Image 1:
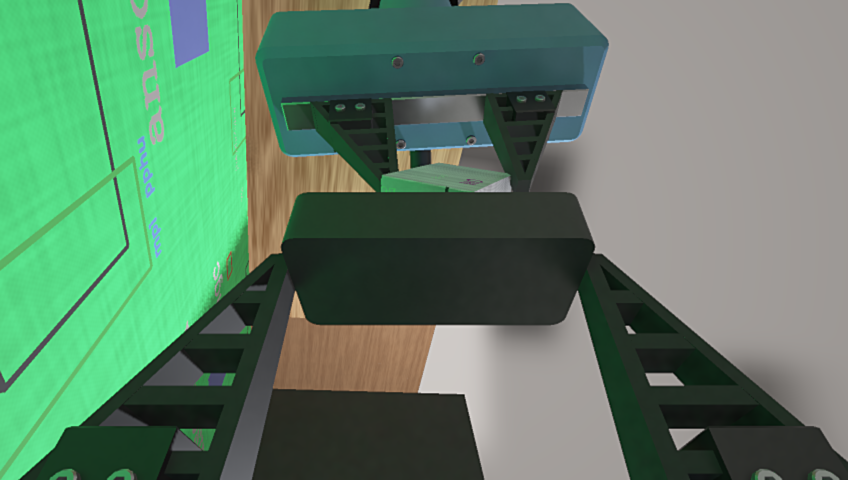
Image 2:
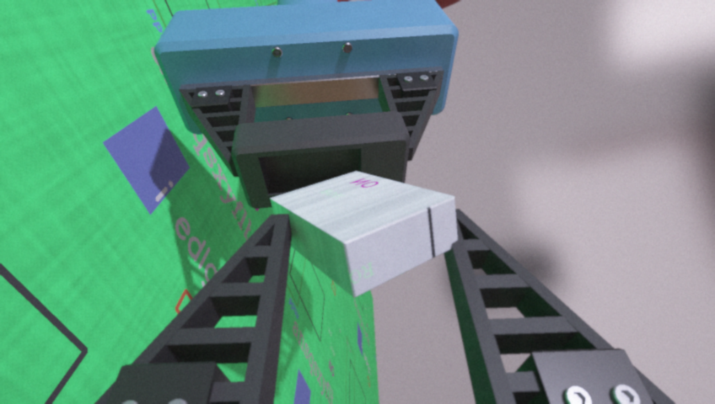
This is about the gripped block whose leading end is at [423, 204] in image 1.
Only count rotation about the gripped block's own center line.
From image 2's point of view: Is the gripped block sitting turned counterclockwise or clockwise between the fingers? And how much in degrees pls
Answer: Counterclockwise, 9 deg
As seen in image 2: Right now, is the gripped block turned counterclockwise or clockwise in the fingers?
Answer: Counterclockwise
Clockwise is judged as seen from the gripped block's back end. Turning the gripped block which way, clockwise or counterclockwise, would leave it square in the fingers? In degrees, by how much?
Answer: Clockwise, 9 deg
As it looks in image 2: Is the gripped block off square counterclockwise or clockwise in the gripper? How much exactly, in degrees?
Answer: Counterclockwise, 9 deg
